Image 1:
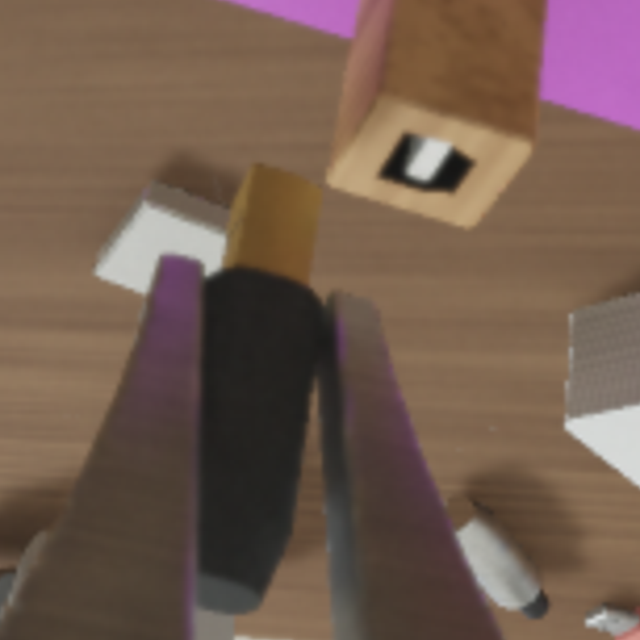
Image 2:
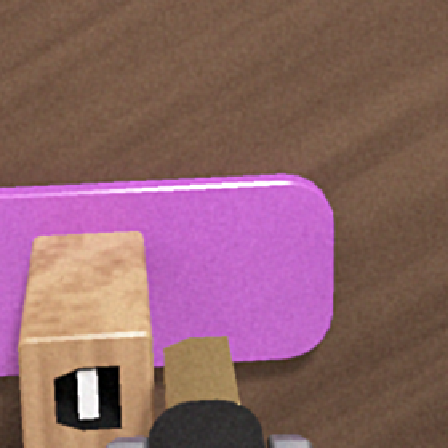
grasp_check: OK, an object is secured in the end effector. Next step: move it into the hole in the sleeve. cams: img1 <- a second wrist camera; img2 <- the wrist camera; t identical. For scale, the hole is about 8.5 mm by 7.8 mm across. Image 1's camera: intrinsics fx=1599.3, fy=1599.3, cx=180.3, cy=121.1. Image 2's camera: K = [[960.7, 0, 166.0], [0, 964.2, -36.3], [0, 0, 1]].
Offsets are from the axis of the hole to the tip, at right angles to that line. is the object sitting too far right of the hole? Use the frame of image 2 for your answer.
yes

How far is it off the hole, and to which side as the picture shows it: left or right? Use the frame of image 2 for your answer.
12.8 mm to the right

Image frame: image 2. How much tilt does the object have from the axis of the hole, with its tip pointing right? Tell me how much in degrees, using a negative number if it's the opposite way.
1

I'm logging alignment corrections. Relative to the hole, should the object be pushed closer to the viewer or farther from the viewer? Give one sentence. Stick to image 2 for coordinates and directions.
It should be pushed farther from the viewer.

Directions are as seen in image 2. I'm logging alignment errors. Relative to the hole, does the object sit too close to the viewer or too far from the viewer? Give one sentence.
It sits too close to the viewer.

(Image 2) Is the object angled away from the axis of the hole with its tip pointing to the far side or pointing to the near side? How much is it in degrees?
0 deg
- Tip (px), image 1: [279, 192]
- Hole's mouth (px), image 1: [427, 166]
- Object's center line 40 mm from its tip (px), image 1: [210, 587]
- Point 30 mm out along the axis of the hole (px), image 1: [389, 450]
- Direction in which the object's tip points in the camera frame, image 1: [0.18, -0.79, 0.59]
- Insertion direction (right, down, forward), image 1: [0.20, -0.79, 0.59]
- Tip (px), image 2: [195, 367]
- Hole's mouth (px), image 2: [87, 399]
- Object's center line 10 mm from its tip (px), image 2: [203, 427]
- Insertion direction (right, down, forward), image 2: [-0.07, -0.21, 0.98]
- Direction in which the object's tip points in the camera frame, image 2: [-0.05, -0.22, 0.97]
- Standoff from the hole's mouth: 3.8 mm
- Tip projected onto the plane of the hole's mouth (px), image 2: [192, 347]
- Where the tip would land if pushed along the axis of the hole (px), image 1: [285, 161]
